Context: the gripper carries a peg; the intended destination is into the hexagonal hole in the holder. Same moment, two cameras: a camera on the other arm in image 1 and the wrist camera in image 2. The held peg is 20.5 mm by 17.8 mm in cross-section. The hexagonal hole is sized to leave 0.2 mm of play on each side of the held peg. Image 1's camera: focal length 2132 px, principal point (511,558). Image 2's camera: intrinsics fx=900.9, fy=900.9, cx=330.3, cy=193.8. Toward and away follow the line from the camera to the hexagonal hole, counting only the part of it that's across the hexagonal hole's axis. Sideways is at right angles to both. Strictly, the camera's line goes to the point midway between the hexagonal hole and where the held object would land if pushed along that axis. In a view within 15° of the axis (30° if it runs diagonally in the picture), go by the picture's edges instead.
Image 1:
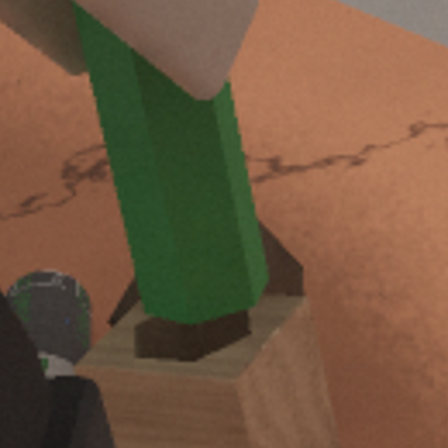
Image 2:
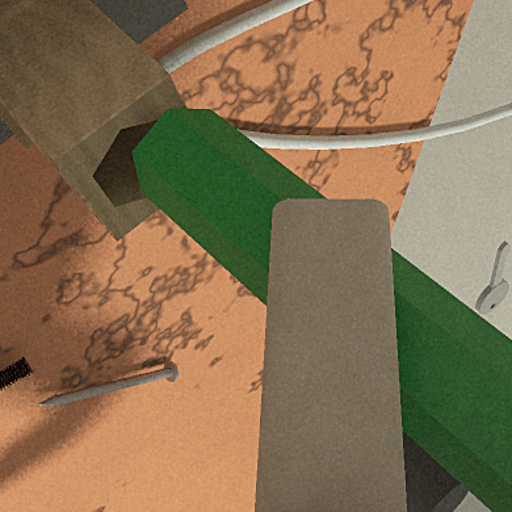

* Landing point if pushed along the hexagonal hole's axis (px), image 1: (210,310)
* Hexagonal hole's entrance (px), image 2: (142,162)
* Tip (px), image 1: (207,296)

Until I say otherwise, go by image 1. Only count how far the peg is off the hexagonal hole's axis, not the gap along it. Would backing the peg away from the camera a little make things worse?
Yes
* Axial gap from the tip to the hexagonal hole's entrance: 3 mm
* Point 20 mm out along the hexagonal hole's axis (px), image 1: (162,214)

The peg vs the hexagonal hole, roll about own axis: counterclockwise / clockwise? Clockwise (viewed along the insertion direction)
Clockwise

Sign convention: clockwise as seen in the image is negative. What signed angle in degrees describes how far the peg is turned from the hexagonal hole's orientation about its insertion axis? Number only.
-15
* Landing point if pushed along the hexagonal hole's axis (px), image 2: (168,143)
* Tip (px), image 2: (175,150)

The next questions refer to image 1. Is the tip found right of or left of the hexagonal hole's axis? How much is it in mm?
Right, 4 mm

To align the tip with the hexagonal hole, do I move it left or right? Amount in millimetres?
Left, 4 mm
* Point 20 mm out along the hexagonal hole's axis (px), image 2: (200,223)
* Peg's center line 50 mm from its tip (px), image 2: (356,301)
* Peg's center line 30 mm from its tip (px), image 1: (167,113)

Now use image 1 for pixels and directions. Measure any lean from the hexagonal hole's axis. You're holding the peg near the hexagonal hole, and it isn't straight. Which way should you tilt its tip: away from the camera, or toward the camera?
away

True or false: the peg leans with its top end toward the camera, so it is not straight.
False
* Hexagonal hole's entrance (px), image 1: (191,330)
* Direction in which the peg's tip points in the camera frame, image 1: [0.12, 0.85, 0.52]
